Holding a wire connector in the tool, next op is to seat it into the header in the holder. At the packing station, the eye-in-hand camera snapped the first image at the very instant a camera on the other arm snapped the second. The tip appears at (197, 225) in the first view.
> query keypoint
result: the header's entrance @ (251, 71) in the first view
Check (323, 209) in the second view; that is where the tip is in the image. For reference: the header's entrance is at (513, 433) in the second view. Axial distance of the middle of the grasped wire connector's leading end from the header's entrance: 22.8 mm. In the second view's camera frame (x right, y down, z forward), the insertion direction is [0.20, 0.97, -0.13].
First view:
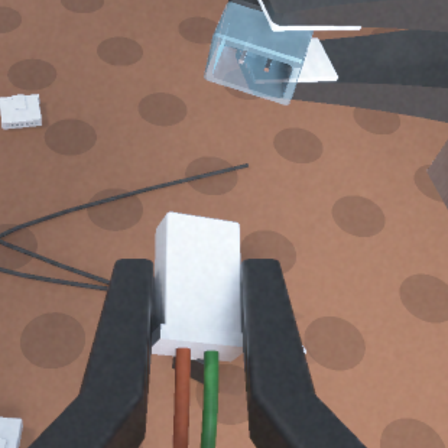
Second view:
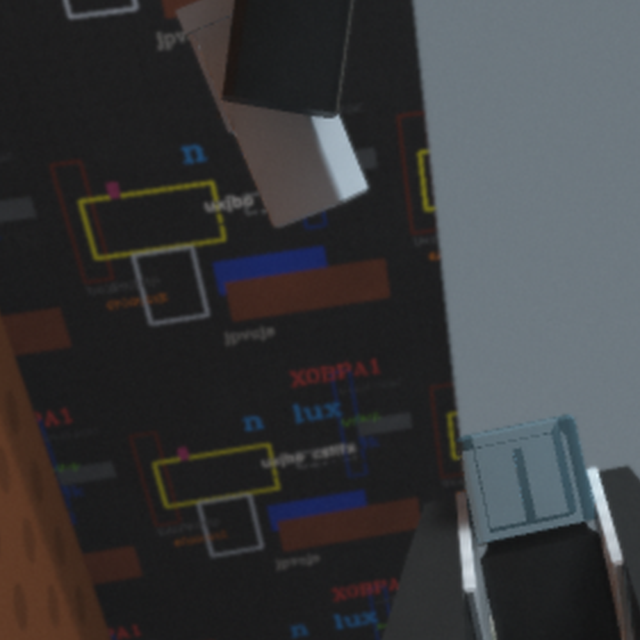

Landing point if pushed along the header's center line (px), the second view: (373, 463)
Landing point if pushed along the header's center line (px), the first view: (234, 124)

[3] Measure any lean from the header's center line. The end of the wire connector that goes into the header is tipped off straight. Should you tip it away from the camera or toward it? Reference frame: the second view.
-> toward

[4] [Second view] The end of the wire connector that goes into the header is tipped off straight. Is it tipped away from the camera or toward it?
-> away

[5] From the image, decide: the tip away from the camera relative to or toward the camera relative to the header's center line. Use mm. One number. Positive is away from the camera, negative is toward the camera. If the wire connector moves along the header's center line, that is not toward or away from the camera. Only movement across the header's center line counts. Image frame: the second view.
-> 0.5

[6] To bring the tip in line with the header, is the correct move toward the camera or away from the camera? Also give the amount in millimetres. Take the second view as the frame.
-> Toward, 0.5 mm
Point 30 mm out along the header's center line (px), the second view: (444, 104)
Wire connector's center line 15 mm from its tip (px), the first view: (197, 320)

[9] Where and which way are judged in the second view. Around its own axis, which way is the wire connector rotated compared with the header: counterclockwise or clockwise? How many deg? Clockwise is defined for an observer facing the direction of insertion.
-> Clockwise, 12°

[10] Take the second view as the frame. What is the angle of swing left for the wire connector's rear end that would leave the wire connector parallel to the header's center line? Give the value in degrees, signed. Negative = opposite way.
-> -10

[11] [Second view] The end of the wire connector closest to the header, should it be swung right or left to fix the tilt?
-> It should be swung left.

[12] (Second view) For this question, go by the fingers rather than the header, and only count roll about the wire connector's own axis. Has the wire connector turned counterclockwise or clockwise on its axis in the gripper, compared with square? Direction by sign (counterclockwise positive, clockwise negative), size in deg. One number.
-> -19

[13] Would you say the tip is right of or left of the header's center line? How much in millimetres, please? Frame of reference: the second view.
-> Left, 12.3 mm

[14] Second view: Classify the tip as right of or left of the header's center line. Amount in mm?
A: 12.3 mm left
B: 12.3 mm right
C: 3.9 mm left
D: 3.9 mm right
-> A
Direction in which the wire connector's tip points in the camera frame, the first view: [0.00, -0.88, 0.47]
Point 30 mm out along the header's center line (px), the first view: (199, 212)
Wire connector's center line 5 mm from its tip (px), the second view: (301, 155)
